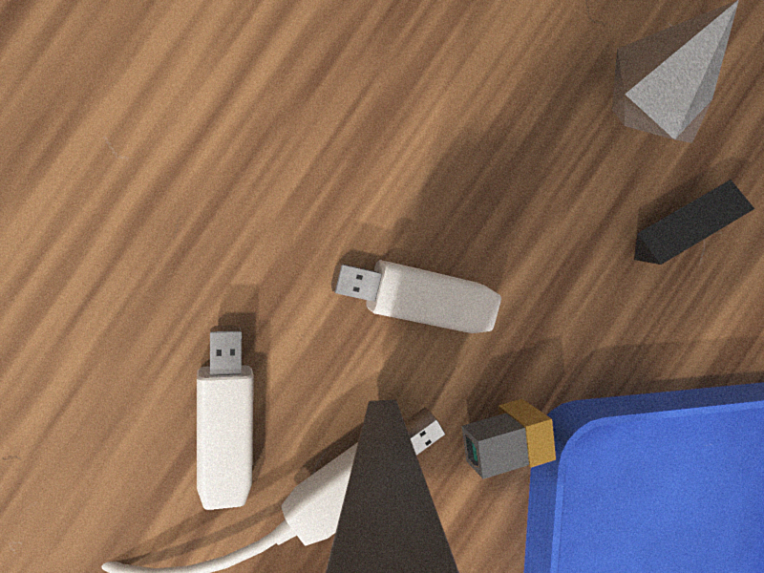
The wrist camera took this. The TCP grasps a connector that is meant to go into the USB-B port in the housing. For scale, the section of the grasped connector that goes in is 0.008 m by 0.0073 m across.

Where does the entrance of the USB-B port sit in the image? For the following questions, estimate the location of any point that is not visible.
(472, 451)
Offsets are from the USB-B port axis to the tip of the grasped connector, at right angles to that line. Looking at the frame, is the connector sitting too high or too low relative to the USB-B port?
Too high
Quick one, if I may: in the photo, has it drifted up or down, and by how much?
Up, 11.3 mm
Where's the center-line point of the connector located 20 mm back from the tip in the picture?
(380, 461)
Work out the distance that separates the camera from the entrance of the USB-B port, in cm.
18.7 cm
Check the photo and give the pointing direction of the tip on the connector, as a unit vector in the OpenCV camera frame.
[0.82, -0.54, 0.17]
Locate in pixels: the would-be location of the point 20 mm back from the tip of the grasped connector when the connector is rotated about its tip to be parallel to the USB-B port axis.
(371, 439)
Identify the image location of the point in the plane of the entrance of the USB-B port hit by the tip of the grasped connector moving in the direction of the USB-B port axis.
(468, 412)
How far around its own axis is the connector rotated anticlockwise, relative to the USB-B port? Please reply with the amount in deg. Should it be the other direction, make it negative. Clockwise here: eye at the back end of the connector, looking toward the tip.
-2.3
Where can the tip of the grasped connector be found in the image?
(436, 421)
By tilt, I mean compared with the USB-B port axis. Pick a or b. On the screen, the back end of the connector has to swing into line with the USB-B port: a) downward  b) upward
b
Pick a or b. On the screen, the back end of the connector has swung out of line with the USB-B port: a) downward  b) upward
a
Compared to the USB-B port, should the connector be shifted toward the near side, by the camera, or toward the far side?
Toward the far side, 7.4 mm.
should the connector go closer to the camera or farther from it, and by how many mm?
farther from the camera, 7.4 mm
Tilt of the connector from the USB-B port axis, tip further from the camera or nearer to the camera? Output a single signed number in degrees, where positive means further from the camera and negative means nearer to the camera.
-9.6
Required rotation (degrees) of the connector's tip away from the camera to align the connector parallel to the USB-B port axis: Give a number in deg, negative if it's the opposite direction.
9.6
